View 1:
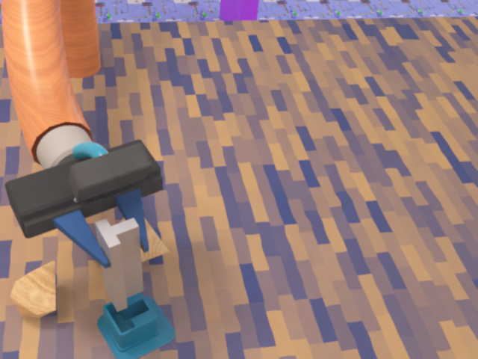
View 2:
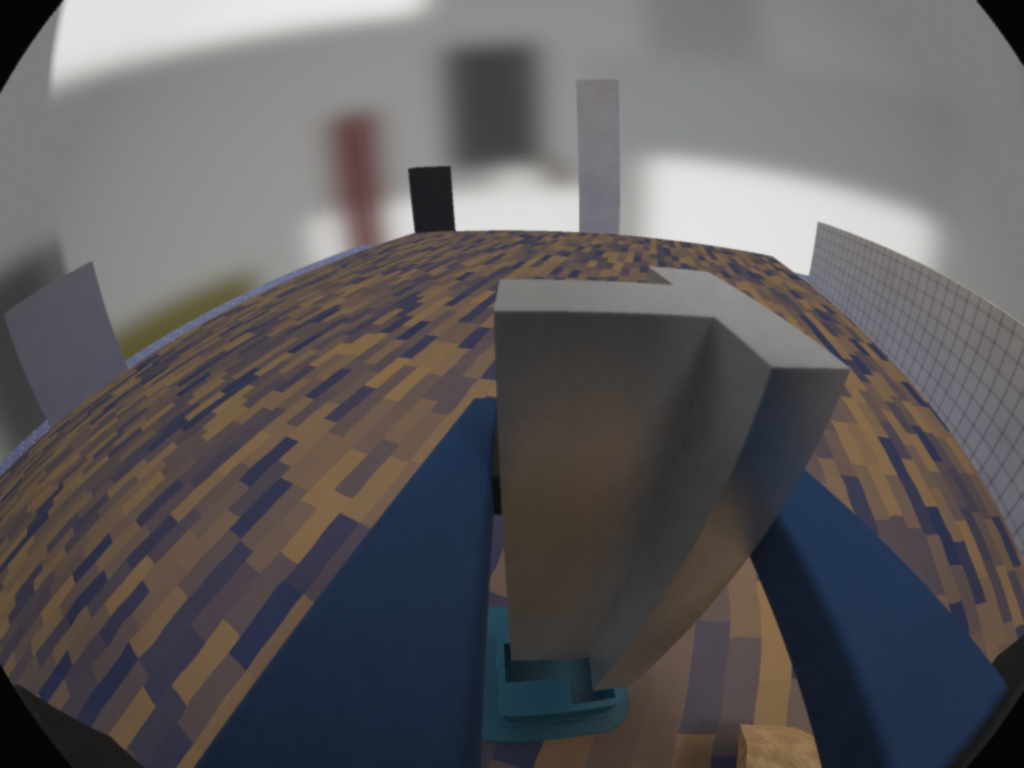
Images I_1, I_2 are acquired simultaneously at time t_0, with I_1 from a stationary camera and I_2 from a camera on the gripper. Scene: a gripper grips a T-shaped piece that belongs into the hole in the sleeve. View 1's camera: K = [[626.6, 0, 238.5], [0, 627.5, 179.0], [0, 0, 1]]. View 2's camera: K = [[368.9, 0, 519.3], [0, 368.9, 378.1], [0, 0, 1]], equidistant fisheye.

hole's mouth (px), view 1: x=130, y=312
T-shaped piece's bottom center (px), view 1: x=126, y=293
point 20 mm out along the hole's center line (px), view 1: x=129, y=299
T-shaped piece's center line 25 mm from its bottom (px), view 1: x=124, y=277
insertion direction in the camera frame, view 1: [-0.09, 0.73, 0.67]
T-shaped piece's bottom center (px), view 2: x=568, y=641
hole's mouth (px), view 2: x=556, y=659
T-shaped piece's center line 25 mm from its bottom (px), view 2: x=579, y=606
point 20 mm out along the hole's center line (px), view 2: x=559, y=642
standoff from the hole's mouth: 28.4 mm
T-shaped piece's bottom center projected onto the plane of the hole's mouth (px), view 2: x=562, y=665
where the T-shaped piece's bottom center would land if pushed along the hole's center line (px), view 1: x=127, y=310

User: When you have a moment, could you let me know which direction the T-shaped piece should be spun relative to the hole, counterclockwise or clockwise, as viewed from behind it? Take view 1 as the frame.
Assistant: Counterclockwise

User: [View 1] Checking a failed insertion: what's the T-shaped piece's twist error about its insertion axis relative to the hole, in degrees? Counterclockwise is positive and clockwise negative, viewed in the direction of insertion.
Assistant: -3°

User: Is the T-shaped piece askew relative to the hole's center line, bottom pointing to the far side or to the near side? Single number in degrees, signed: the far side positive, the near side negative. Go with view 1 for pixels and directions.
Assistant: 2

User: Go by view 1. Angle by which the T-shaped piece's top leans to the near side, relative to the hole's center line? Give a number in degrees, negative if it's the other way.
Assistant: 2

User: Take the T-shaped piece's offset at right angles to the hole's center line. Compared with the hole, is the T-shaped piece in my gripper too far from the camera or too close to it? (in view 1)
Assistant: It's too far from the camera.
